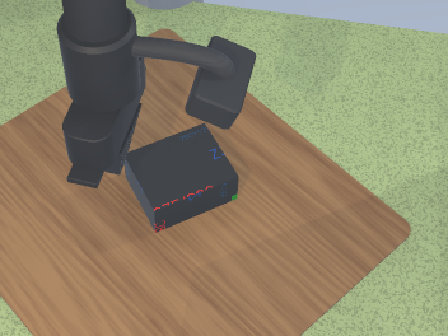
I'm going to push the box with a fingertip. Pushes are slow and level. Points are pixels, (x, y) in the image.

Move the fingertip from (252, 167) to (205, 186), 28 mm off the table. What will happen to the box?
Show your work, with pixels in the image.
In the image, it goes mostly left.
The center of mass is at (180, 176). Projected to the push's height, it's at (180, 170).
The push's line passes below the center of mass.
Pushing left, below the center of mass, turns it clockwise.
Answer: It slides, and turns clockwise by about 25° (seen from above).
